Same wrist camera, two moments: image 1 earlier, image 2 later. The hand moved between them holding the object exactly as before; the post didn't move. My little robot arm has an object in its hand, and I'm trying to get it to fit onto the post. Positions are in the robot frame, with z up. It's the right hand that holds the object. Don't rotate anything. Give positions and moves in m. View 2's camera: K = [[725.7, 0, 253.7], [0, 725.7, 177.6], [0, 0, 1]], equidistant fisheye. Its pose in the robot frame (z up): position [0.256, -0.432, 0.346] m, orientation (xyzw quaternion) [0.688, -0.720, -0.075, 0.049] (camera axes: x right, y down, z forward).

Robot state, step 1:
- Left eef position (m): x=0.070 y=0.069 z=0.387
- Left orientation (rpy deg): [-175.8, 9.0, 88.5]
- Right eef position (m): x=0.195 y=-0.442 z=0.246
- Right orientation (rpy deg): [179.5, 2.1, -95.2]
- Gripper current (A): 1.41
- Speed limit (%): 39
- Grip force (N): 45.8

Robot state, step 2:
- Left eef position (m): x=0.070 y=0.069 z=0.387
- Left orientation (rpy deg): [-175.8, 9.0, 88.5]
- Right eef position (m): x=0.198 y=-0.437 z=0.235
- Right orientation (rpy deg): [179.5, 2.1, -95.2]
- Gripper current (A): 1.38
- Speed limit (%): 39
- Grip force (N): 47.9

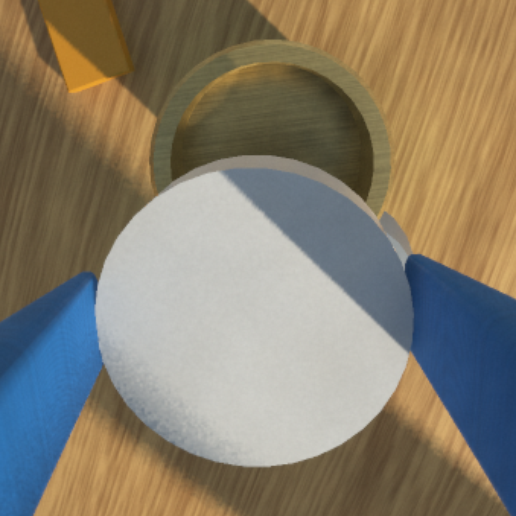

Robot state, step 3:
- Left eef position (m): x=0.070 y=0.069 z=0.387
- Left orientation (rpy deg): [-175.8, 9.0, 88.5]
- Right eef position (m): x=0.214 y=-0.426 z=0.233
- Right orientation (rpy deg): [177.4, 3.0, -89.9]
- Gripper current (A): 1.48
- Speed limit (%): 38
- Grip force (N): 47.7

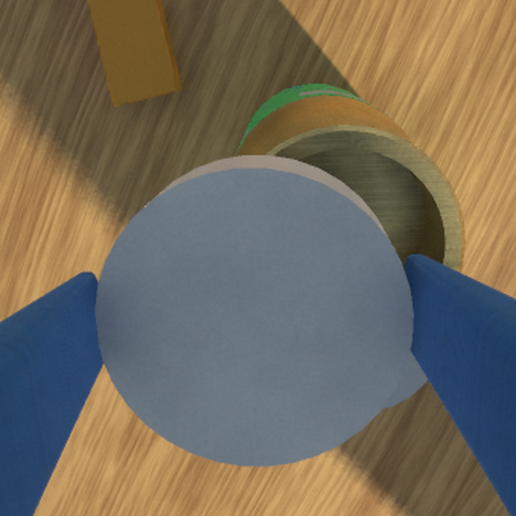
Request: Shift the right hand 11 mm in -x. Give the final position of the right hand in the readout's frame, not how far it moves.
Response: x=0.203 y=-0.426 z=0.233

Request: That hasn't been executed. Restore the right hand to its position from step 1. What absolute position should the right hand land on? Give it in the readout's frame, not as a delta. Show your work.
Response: Now at x=0.214 y=-0.426 z=0.233
Move by x=-0.019 y=-0.016 z=0.013
x: 0.214 - 0.019 = 0.195
y: -0.426 - 0.016 = -0.442
z: 0.233 + 0.013 = 0.246
Final answer: x=0.195 y=-0.442 z=0.246
